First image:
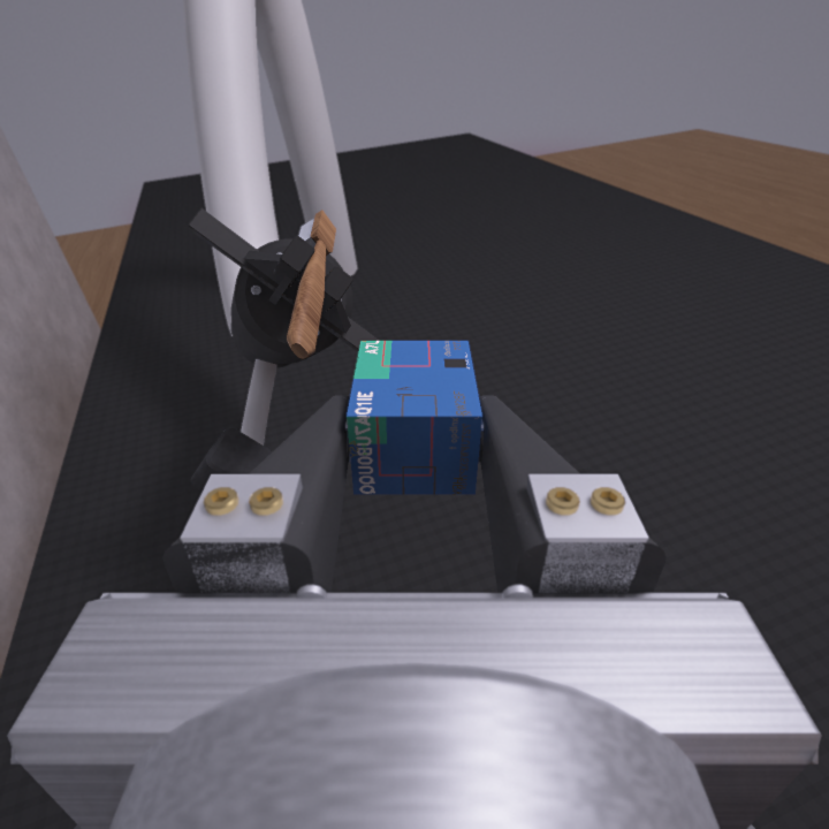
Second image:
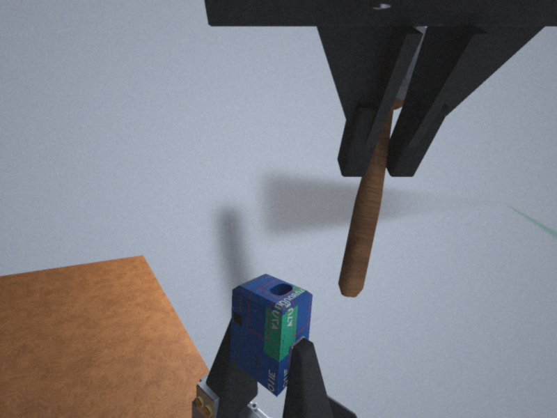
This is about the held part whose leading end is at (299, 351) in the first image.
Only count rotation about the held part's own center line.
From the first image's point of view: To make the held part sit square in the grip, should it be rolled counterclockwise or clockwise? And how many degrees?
21° counterclockwise

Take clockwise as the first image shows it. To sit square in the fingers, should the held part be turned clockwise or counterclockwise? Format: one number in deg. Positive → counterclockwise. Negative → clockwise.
21

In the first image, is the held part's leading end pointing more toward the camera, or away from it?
Toward

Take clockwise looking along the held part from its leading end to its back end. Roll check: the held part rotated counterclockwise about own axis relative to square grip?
No

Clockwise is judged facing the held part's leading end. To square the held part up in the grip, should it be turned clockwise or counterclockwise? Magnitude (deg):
21° counterclockwise
